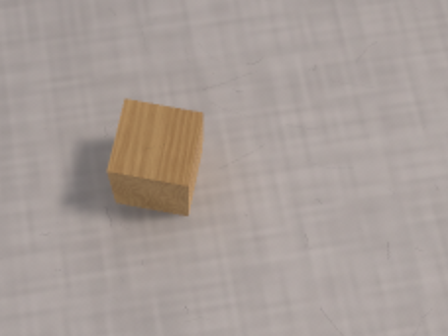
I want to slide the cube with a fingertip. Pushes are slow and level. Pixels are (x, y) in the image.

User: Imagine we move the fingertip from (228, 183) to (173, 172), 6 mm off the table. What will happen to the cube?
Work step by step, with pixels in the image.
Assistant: In the image, it goes mostly left.
The center of mass is at (157, 159). Projected to the push's height, it's at (159, 171).
The push's line passes through the center of mass.
Pushing left, through the center of mass, slides it with almost no turn.
Answer: It slides along with almost no turn.
